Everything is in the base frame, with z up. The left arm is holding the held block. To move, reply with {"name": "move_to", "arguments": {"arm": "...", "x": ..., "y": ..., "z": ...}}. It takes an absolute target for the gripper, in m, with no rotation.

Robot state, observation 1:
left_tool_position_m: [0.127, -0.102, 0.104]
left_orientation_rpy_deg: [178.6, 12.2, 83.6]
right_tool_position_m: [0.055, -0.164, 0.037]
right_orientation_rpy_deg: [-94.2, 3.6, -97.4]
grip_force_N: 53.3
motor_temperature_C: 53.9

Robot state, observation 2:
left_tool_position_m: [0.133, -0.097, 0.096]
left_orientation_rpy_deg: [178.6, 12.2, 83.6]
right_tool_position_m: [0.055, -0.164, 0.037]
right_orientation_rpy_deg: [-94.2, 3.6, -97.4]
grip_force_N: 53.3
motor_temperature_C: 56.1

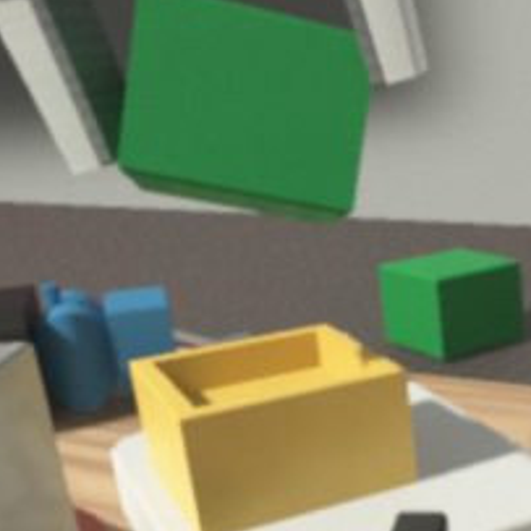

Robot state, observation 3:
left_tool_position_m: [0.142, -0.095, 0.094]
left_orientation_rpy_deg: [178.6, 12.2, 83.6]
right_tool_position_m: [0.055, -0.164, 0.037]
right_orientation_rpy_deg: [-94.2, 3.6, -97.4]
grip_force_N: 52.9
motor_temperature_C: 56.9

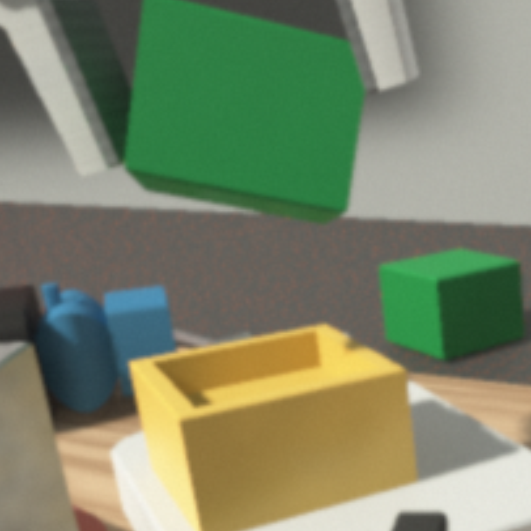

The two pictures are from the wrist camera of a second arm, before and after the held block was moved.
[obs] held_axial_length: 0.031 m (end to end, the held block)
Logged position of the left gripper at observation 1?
[0.127, -0.102, 0.104]
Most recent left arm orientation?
[178.6, 12.2, 83.6]
